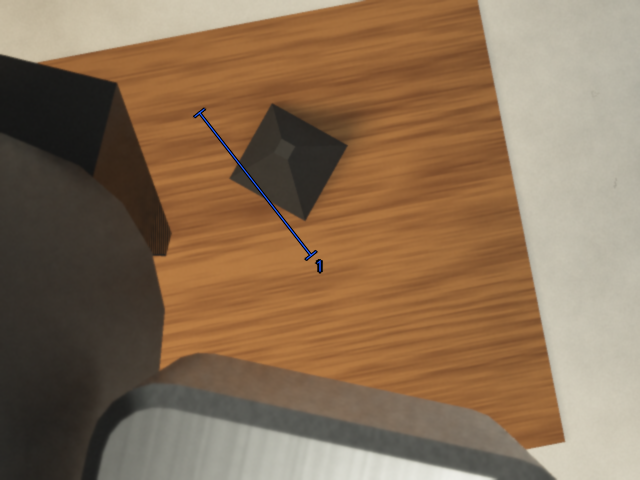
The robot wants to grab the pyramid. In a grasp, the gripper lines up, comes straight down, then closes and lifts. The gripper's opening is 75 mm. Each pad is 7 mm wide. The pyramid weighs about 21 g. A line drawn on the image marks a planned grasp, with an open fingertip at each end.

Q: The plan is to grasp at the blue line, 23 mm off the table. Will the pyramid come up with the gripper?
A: No.
